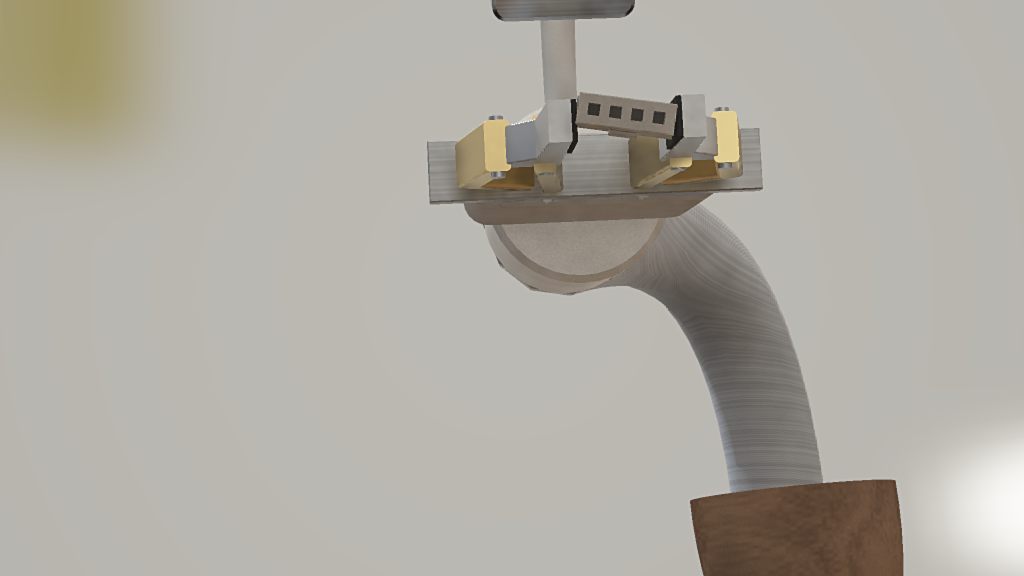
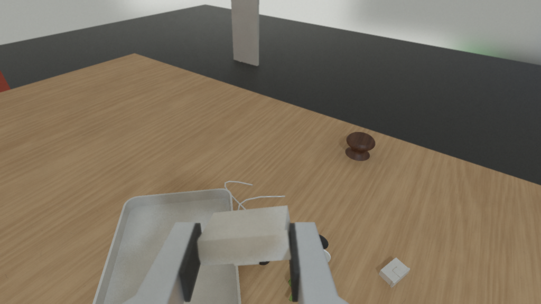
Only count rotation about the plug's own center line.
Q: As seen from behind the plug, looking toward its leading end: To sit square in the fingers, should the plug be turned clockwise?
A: Yes
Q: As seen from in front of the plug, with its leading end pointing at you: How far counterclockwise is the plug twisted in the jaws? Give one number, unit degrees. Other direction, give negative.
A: -10
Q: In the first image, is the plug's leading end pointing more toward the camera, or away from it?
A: Toward
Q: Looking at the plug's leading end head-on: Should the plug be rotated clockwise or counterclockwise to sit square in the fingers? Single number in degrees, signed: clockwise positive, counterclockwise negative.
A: -10
